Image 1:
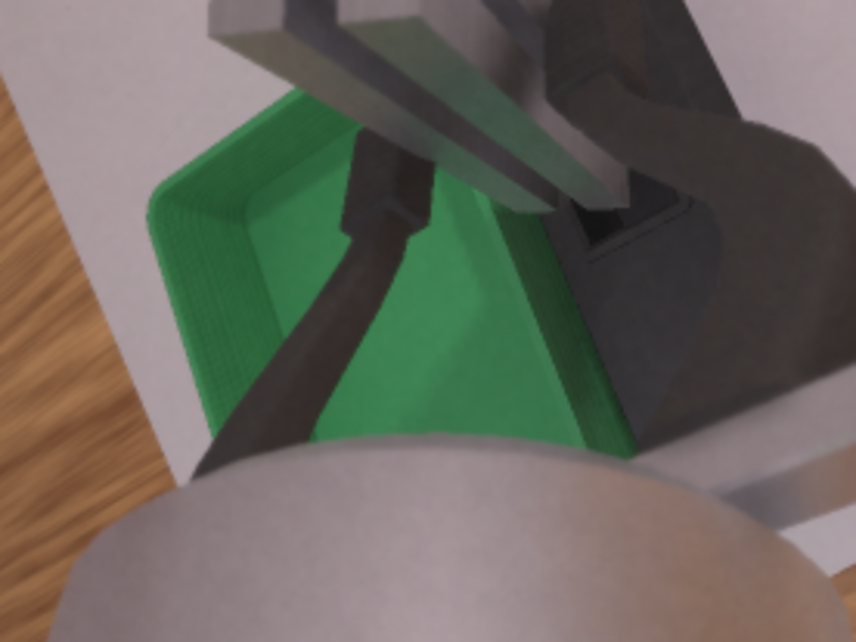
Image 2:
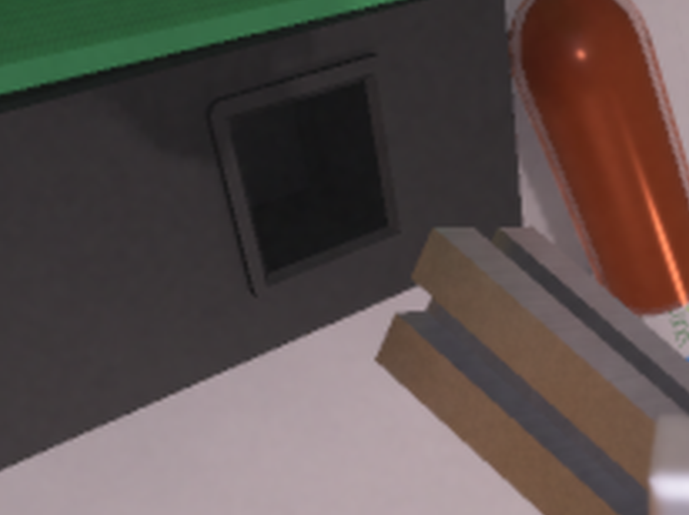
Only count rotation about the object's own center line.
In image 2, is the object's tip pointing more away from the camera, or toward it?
Away

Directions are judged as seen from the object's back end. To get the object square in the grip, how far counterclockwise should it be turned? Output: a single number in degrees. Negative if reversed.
+22
